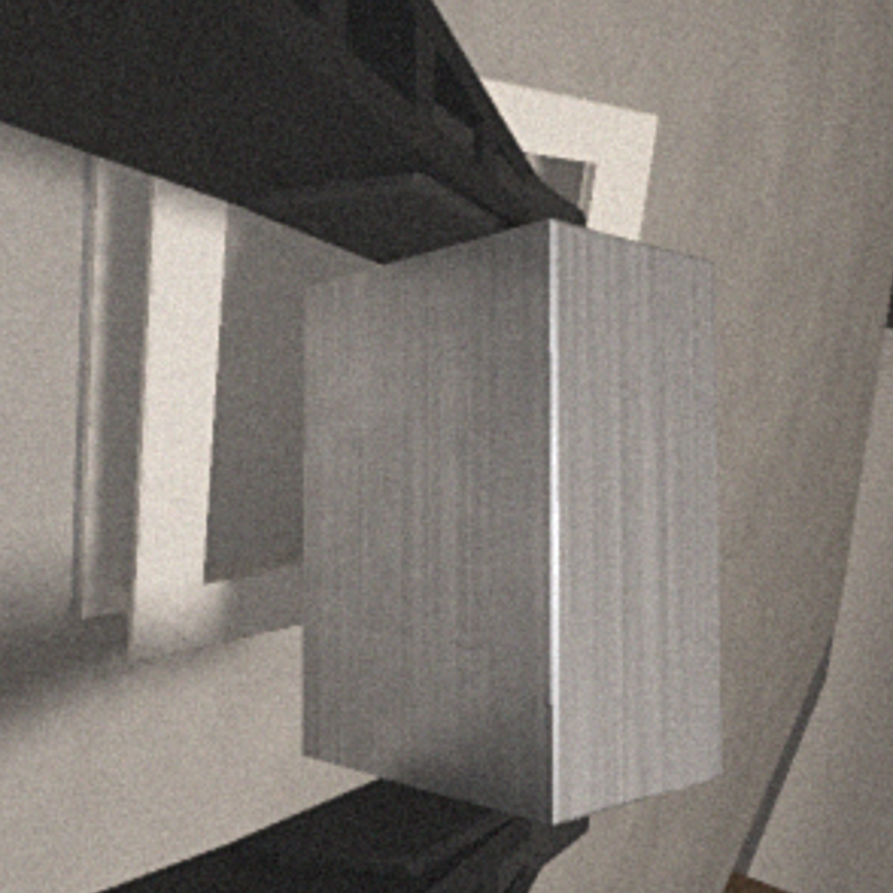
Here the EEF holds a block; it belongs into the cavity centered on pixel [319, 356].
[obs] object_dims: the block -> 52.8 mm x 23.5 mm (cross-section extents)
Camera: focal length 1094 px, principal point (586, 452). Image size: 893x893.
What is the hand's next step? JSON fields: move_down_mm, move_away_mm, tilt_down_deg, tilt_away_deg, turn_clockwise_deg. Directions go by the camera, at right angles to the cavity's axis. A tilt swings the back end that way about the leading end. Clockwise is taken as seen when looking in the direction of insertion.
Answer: {"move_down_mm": -14.5, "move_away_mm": -6.9, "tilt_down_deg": 17, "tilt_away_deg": 9, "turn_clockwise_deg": -7}
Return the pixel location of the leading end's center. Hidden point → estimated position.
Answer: (388, 518)
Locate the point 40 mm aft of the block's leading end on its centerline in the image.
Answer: (634, 516)
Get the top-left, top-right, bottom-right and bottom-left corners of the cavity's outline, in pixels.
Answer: (233, 106), (432, 137), (387, 550), (202, 584)
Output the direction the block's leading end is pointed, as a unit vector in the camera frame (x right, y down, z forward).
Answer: [-0.71, 0.05, 0.70]
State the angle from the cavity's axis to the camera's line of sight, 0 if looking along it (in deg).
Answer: 36°
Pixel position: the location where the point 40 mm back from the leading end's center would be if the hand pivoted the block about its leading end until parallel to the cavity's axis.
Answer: (633, 648)
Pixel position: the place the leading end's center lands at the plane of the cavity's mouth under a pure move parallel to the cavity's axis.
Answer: (310, 477)
